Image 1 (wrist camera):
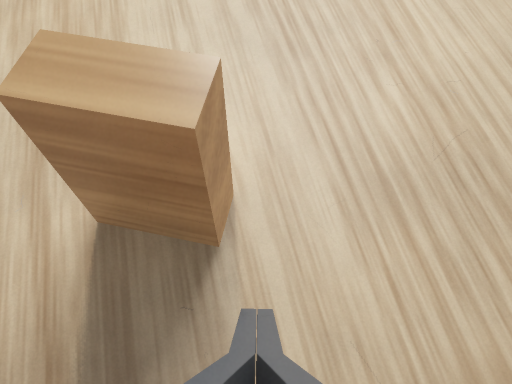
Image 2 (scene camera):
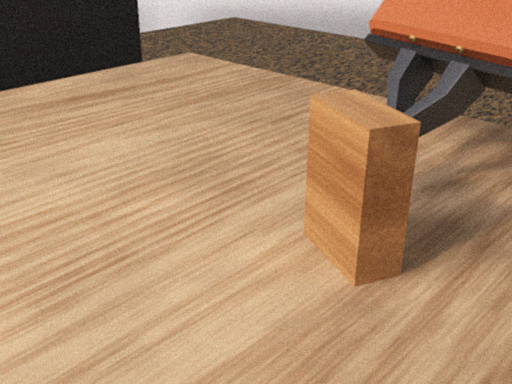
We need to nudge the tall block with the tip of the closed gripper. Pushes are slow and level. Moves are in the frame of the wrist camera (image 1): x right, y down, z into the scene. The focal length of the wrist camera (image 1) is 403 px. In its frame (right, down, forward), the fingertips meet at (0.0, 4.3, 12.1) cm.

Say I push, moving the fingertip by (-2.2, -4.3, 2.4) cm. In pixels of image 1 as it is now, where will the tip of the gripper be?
(196, 193)

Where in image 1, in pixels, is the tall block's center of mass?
(145, 157)

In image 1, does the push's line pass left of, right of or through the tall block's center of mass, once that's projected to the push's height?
Right of it

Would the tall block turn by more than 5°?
Yes.

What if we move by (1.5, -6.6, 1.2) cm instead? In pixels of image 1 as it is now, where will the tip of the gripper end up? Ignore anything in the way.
(301, 123)
